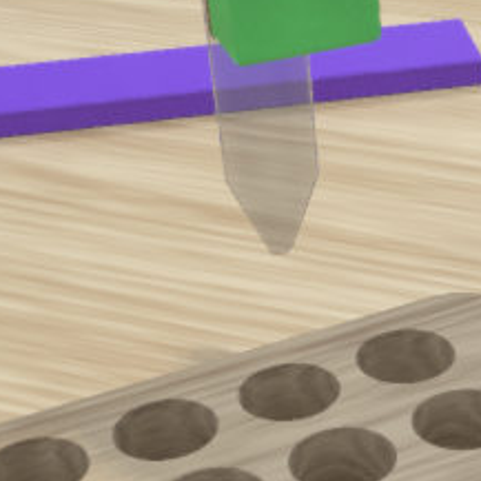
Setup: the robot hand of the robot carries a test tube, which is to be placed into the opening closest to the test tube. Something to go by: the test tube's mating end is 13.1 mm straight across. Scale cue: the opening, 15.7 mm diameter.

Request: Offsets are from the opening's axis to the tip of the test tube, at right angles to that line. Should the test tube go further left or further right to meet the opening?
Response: left

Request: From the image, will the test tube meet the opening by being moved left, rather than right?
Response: Yes

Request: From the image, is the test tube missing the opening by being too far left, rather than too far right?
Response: No
